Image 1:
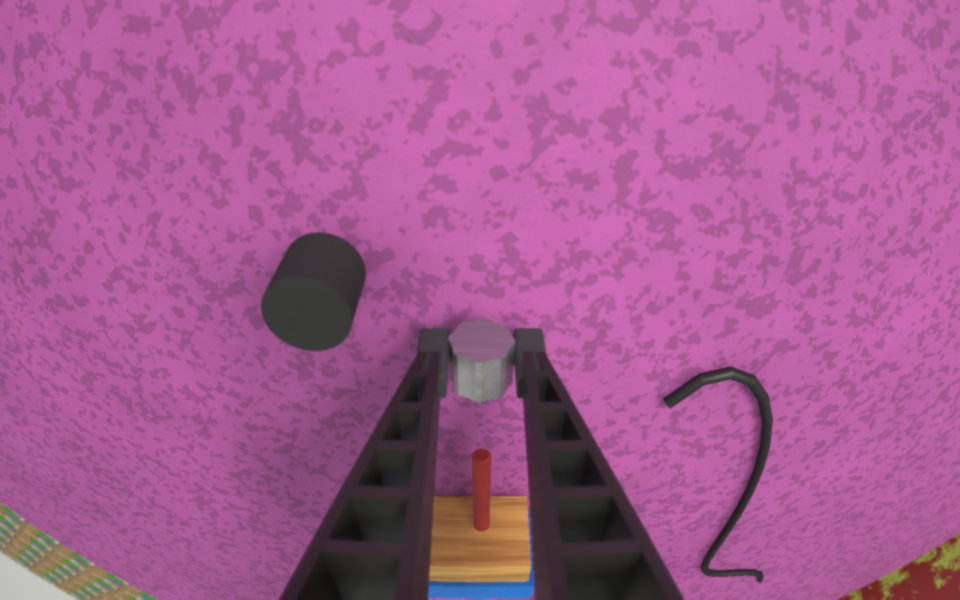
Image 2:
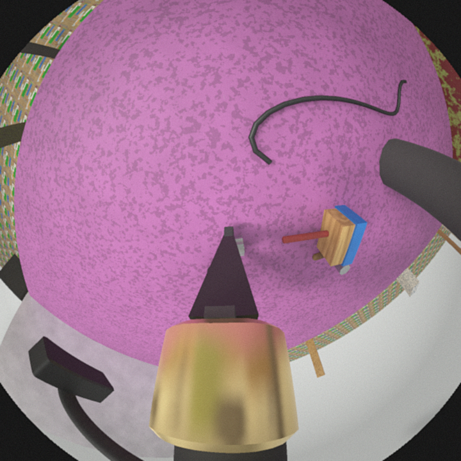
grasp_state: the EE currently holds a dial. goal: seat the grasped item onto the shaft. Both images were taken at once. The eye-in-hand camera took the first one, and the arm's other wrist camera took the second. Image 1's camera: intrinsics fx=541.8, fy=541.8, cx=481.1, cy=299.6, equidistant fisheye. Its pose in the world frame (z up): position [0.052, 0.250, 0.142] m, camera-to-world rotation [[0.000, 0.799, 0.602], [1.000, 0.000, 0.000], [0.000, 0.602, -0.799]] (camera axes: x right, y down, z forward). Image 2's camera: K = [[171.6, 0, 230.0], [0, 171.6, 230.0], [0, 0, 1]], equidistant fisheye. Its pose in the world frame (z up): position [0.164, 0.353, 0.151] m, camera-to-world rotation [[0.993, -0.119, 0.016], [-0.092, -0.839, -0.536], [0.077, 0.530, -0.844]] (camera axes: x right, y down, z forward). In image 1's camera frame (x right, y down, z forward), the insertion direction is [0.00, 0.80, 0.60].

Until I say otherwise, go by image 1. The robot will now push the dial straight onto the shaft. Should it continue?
Yes. It's lined up and straight, so guide it straight on.
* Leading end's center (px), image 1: (481,379)
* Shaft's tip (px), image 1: (481,454)
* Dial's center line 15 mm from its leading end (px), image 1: (481,345)
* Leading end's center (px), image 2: (243,245)
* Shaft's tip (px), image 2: (282,240)
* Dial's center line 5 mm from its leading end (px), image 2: (237,245)
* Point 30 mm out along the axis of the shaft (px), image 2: (253,244)
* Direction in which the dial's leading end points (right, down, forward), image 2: [0.99, -0.12, 0.02]
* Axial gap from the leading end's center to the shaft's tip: 0.0406 m
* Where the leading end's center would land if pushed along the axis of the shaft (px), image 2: (282,240)
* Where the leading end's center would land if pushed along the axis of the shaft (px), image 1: (481,454)
